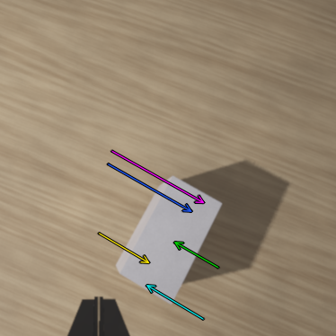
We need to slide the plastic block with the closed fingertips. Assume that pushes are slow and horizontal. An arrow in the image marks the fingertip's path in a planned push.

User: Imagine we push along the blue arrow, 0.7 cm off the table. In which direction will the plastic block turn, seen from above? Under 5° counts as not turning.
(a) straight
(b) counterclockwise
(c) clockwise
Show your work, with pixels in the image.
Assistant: The push goes from (108, 164) to (191, 211).
In the image, it goes mostly right.
The center of mass is at (164, 236).
The push's line passes above the center of mass.
Pushing right, above the center of mass, turns it clockwise.
Answer: c
